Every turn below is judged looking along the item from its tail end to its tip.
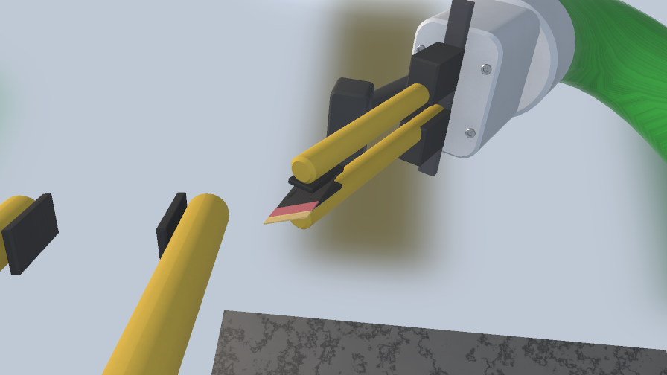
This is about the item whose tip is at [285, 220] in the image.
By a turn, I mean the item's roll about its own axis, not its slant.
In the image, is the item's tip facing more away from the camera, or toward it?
Toward

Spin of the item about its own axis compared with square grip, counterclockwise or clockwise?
Clockwise
